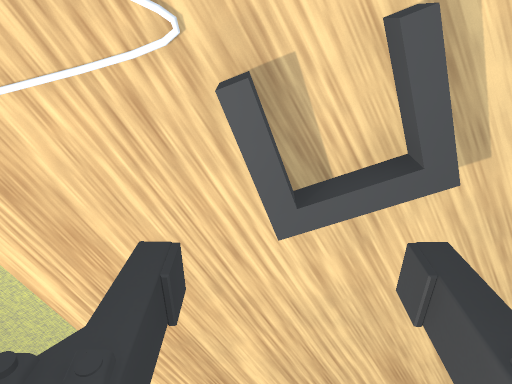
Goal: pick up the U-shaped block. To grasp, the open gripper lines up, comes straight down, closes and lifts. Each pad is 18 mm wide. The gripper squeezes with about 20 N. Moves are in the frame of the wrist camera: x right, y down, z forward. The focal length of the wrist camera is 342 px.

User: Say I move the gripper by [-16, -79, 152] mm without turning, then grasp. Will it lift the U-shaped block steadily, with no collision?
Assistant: Yes

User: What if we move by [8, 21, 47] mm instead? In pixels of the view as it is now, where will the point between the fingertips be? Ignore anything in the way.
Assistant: [300, 291]

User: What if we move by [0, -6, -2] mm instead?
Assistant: [292, 248]

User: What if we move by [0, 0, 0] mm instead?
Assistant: [291, 266]

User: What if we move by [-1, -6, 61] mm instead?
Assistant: [275, 224]
